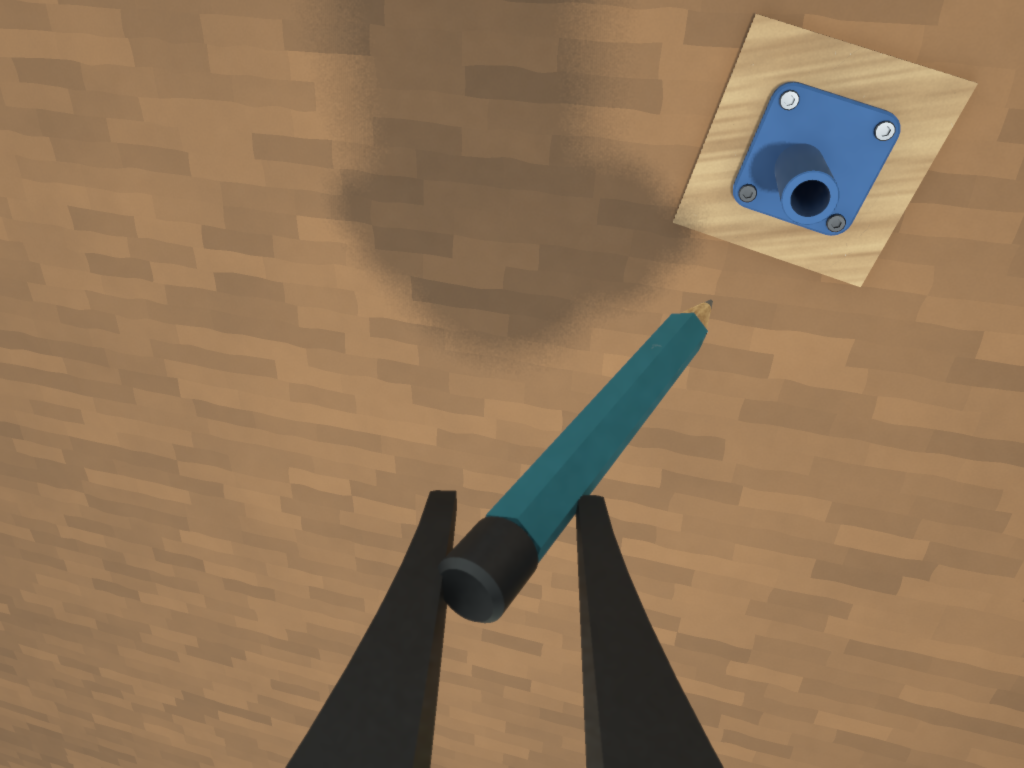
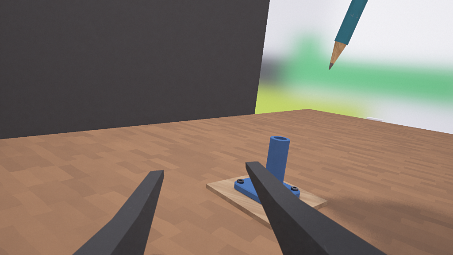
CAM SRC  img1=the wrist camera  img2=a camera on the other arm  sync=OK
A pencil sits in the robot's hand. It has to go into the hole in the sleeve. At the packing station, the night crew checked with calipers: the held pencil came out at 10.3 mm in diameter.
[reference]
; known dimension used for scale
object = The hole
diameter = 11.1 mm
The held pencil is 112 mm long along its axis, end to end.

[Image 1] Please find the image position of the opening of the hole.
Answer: [810, 198]

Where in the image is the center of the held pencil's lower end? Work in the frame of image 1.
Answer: [710, 301]

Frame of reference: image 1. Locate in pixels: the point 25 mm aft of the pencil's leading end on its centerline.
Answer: [679, 339]

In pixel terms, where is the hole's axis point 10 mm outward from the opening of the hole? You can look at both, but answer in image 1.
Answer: [813, 207]

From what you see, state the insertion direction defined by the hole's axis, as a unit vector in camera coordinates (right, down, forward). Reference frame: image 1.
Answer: [0.26, -0.47, 0.84]

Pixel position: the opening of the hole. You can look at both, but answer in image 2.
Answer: [280, 138]

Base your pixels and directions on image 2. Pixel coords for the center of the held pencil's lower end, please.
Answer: [329, 69]

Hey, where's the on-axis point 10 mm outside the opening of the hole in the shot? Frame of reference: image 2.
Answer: [282, 126]

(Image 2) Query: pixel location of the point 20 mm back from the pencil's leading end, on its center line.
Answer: [340, 43]

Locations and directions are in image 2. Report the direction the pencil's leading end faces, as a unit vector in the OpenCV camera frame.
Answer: [-0.31, 0.89, 0.33]

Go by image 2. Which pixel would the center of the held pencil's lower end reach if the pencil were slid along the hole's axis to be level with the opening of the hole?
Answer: [315, 143]

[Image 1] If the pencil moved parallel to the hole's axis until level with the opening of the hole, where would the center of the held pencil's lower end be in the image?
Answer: [715, 232]

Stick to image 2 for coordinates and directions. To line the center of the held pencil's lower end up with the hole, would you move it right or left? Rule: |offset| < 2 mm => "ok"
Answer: Left

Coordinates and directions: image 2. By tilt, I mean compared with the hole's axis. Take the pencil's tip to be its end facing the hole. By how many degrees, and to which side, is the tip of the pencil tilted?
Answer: 13° to the left

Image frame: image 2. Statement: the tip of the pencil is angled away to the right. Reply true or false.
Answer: false

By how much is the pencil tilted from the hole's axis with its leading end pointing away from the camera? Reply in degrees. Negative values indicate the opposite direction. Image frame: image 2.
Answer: +5

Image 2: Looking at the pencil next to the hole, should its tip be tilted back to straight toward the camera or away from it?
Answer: Its tip should be tilted back toward the camera.
